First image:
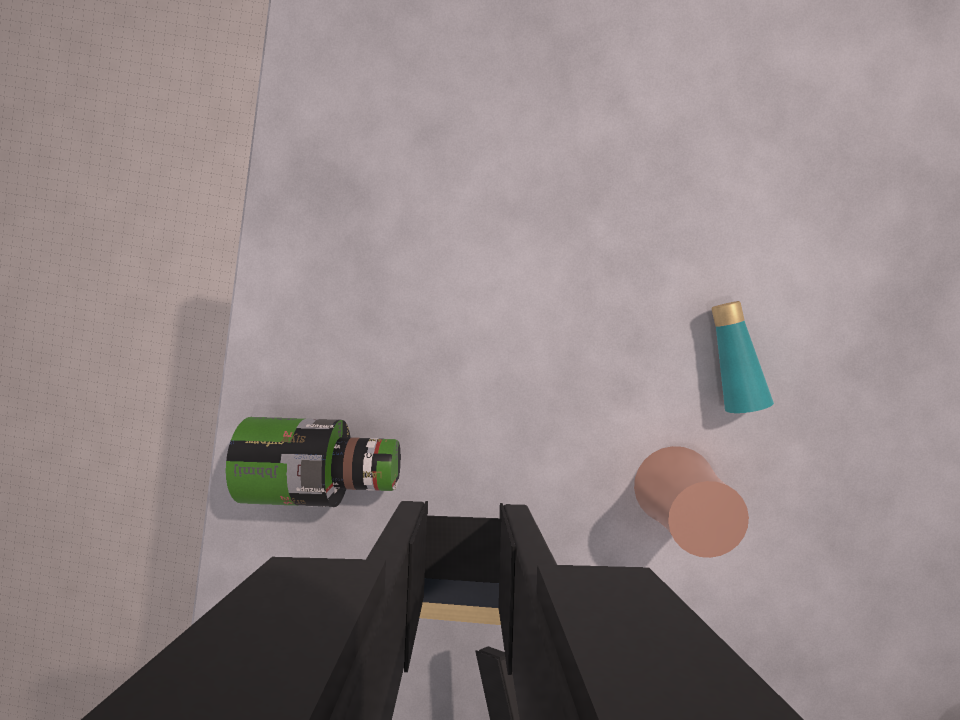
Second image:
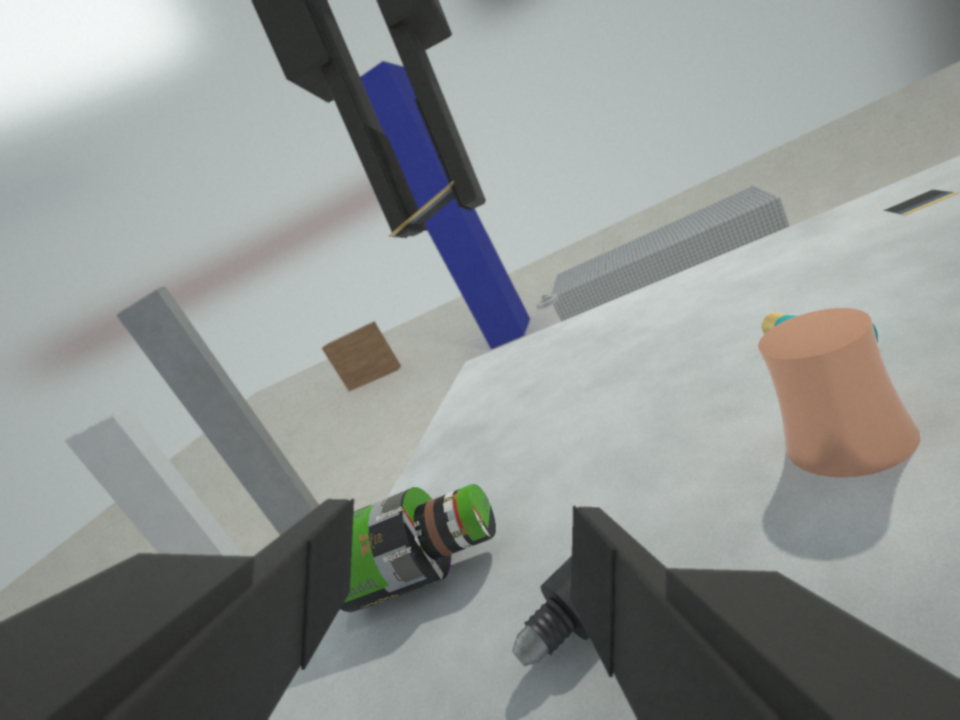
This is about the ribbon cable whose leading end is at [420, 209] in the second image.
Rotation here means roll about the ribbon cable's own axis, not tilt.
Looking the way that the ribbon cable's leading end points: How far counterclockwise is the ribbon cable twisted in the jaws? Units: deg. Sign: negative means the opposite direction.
-15
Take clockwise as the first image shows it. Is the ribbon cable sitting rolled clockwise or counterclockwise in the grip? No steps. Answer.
clockwise
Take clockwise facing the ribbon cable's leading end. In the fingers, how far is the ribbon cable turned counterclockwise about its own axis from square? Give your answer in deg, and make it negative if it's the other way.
15
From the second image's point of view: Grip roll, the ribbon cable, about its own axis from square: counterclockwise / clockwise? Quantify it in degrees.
counterclockwise, 15°
